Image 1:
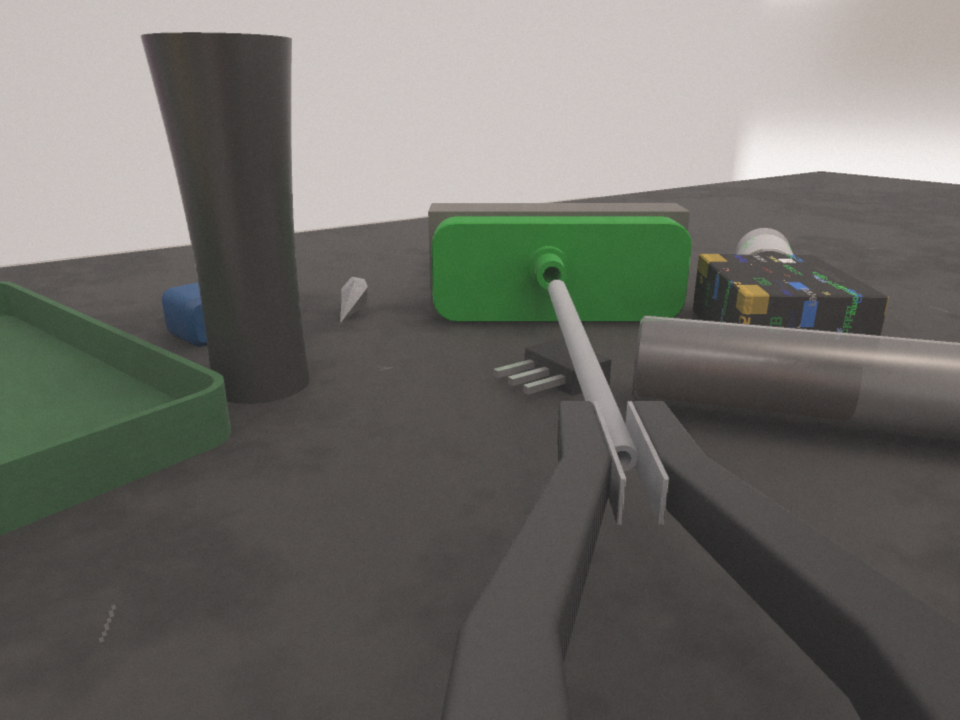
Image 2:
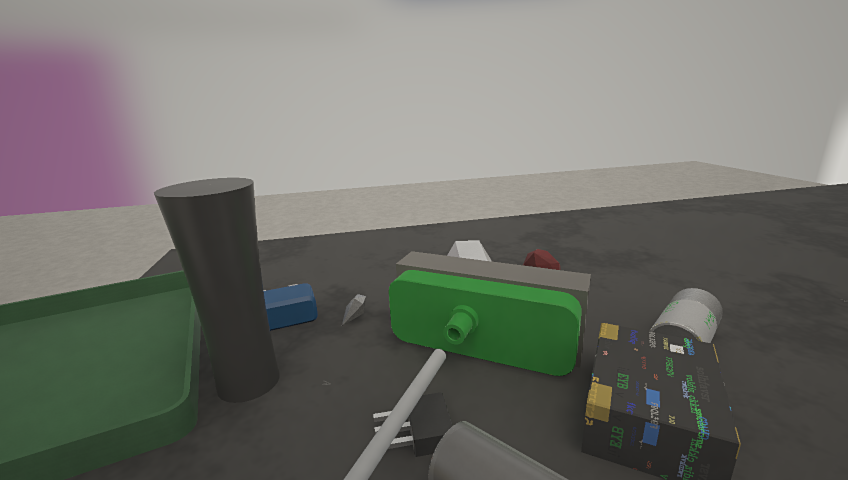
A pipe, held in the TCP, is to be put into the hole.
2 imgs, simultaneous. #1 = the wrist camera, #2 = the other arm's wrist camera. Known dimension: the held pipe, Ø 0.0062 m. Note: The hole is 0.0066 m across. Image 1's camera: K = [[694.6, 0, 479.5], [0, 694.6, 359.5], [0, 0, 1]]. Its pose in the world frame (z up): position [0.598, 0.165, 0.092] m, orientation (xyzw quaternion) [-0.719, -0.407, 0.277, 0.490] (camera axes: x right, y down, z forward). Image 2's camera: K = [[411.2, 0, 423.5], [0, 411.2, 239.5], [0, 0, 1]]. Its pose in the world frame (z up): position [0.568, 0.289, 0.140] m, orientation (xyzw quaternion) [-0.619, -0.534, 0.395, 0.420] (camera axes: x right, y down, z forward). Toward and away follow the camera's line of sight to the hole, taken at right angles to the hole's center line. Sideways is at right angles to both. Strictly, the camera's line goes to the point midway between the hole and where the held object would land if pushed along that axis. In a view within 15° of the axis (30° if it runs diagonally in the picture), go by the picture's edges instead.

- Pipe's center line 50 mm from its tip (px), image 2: [387, 433]
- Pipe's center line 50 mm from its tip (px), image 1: [574, 335]
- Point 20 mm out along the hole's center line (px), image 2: [438, 357]
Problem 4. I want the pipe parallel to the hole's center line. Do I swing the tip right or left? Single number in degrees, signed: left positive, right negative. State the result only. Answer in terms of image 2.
0
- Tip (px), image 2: [439, 354]
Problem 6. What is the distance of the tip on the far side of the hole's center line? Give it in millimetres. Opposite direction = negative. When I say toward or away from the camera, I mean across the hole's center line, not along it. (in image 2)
0
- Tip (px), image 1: [556, 288]
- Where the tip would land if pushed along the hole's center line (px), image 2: [453, 334]
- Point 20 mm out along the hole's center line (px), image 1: [557, 290]
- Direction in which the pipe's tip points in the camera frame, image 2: [0.41, -0.32, 0.85]
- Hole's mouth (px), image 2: [453, 334]
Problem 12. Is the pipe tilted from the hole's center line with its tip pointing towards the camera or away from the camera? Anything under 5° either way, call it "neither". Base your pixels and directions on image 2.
neither
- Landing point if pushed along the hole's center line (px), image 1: [551, 275]
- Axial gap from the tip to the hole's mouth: 18 mm
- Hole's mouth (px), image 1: [551, 275]
